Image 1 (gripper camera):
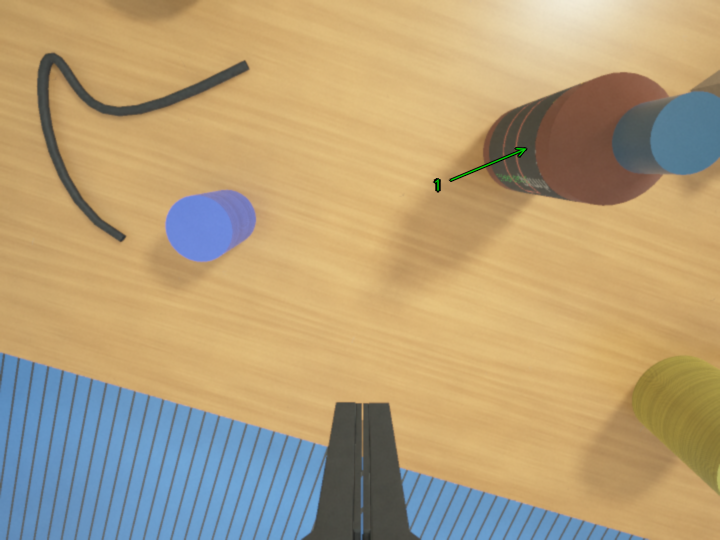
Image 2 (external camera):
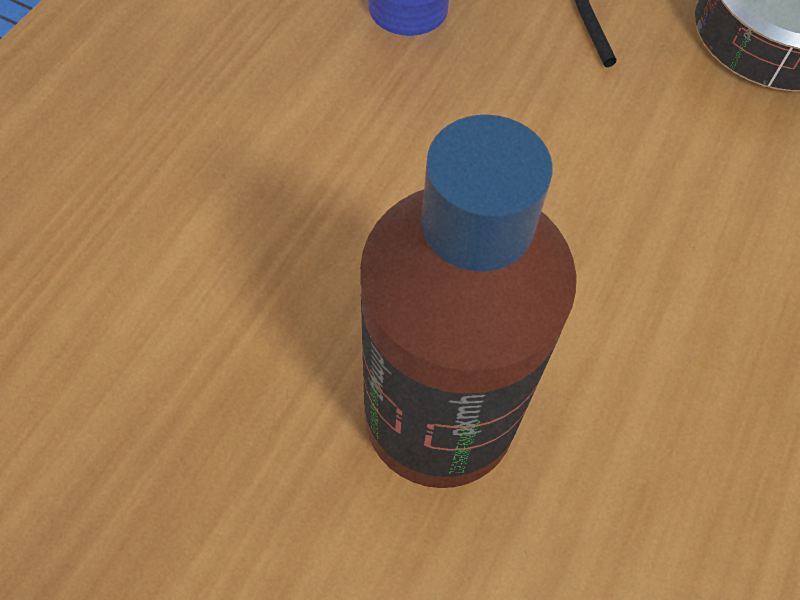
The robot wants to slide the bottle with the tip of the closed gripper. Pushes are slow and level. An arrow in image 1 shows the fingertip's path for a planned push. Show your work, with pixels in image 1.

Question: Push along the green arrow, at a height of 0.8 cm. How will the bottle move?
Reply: Center of mass: (567, 145)
Path: (450, 180) to (525, 149)
The push is 0.8 cm up, and the edge of the base is 2.9 cm past the center of mass.
Tipping takes table friction over about 3.6, and most tables have less.
Answer: It slides along, and stays upright.
